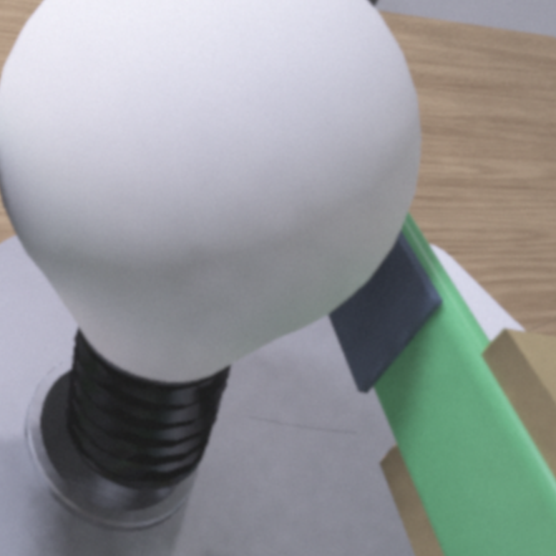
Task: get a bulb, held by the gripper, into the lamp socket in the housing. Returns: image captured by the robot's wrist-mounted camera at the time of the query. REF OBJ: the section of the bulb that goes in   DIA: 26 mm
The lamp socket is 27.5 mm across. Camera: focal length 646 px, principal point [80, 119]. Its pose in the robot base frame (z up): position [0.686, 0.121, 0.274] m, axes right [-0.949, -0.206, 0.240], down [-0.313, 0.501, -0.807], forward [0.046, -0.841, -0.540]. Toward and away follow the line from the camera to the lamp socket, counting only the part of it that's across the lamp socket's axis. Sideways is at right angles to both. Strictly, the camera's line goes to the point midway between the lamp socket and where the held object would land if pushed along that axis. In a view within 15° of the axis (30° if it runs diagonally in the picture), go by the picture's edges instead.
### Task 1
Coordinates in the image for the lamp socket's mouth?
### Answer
[115, 429]
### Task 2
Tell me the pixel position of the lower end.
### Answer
[136, 425]
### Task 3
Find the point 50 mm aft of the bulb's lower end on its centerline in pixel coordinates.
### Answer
[184, 189]
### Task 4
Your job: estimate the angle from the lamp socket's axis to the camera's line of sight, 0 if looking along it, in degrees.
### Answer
35°
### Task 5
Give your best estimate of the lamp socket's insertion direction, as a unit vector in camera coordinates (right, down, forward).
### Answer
[-0.24, 0.81, 0.54]
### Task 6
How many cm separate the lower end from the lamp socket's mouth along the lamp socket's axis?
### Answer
0.2 cm
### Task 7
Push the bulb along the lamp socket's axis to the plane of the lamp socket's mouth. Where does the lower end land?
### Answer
[132, 432]
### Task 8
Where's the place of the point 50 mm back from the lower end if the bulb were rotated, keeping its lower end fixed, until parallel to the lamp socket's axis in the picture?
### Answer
[241, 222]
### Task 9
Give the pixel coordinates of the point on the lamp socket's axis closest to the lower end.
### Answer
[118, 422]
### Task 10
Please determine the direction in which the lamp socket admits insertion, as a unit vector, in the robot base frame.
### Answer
[0.00, 0.00, -1.00]
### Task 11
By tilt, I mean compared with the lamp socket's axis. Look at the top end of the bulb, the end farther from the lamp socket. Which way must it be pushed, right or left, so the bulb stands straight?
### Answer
Right
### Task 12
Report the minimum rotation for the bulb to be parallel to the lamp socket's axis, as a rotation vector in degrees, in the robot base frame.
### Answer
[-5, -9, 0]
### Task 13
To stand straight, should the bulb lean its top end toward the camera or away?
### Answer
toward
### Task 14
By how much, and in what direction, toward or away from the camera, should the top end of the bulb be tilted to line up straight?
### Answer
2° toward the camera
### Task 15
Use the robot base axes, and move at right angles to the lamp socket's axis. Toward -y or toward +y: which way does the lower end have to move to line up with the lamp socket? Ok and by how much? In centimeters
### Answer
0.0 cm
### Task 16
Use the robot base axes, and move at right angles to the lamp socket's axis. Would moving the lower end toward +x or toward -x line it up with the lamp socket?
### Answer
+x
